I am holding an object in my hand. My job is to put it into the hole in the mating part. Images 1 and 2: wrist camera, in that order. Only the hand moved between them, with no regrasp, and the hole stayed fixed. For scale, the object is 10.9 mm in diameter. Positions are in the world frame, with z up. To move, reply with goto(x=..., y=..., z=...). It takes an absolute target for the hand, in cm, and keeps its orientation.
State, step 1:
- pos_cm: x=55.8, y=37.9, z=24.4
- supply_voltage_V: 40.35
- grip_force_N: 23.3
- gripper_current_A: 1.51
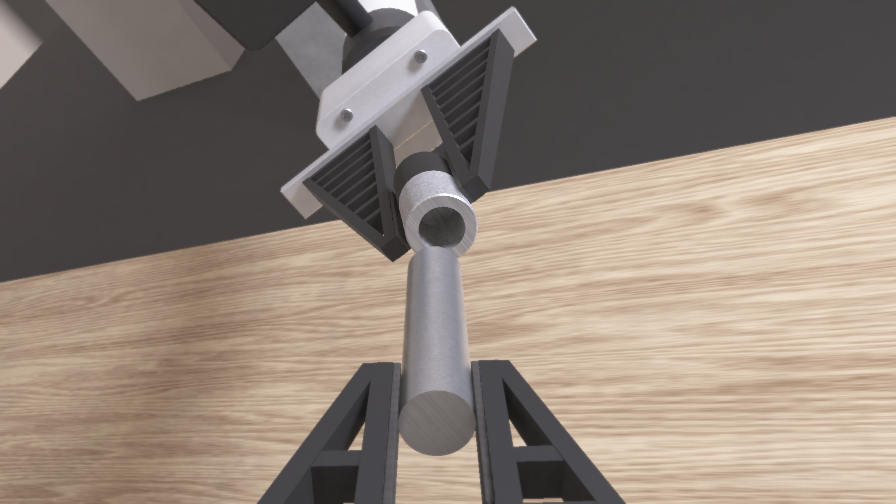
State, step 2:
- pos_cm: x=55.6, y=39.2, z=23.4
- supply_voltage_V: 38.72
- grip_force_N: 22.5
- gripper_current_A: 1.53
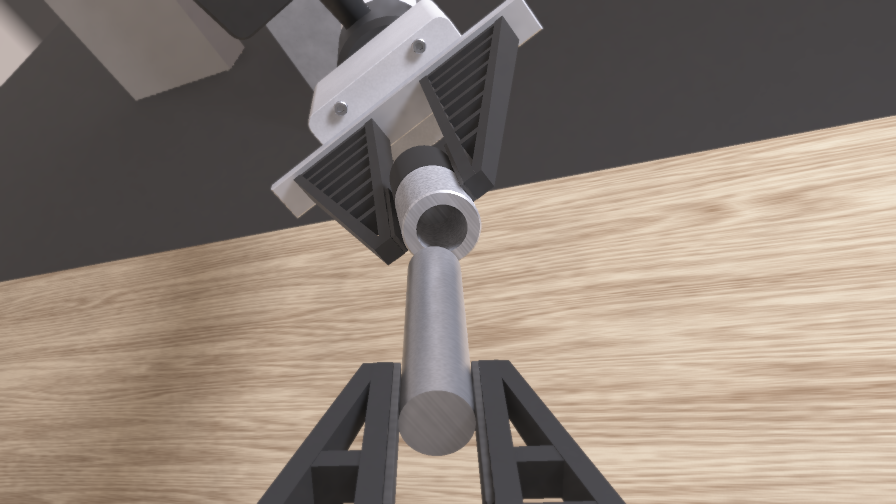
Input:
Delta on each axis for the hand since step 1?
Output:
x=-0.2, y=1.3, z=-1.0
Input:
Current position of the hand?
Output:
x=55.6, y=39.2, z=23.4
